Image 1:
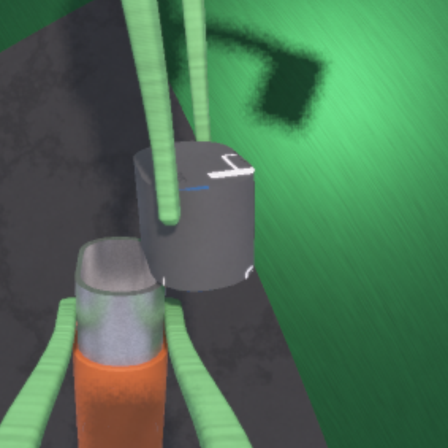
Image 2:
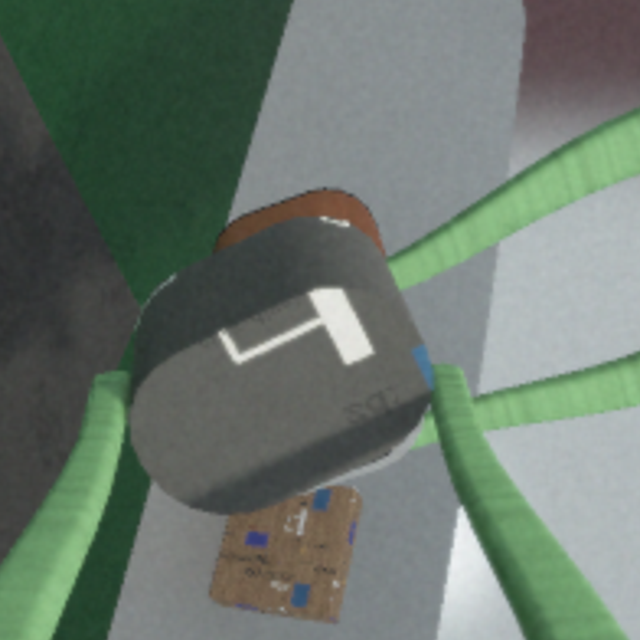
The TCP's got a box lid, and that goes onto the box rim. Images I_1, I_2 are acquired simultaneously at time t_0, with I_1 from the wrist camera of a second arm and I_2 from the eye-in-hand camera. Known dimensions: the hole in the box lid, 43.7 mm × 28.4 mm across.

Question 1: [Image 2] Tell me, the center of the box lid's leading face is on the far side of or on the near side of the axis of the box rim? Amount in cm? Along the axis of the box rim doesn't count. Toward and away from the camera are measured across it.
Near side, 2.2 cm
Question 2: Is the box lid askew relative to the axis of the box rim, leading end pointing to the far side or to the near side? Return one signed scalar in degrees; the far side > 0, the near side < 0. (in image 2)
-5
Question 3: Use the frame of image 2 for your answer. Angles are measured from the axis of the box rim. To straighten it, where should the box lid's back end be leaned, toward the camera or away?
It should be leaned toward the camera.
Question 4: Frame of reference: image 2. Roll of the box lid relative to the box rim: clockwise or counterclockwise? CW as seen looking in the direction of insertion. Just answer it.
Counterclockwise
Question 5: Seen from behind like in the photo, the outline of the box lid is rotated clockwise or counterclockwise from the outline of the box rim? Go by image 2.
counterclockwise
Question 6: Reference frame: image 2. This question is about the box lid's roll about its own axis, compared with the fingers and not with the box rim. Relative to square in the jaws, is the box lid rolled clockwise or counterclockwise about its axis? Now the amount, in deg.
Counterclockwise, 25 degrees
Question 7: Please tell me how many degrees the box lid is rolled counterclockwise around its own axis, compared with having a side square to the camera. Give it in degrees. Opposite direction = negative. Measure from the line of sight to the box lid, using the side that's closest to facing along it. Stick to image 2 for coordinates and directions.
17
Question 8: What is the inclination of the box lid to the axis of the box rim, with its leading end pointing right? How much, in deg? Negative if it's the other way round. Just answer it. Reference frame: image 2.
-4
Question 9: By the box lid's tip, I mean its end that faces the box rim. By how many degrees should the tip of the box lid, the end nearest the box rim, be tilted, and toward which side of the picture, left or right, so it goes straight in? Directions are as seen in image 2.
4° to the right
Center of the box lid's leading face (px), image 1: [195, 253]
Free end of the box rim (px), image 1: [120, 262]
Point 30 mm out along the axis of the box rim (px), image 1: [120, 169]
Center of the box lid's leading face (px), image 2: [266, 320]
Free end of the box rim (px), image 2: [311, 424]
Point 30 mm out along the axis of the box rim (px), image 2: [318, 509]
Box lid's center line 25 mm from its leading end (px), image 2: [278, 392]
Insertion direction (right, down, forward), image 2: [-0.02, -0.25, 0.97]
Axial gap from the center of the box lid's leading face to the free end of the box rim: 0.3 cm
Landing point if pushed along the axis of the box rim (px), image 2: [266, 313]
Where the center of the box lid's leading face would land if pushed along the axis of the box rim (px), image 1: [194, 262]
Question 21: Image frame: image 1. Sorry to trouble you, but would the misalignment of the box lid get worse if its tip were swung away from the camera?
Yes
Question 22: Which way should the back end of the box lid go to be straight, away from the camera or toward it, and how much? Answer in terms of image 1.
Away from the camera, 3 degrees.
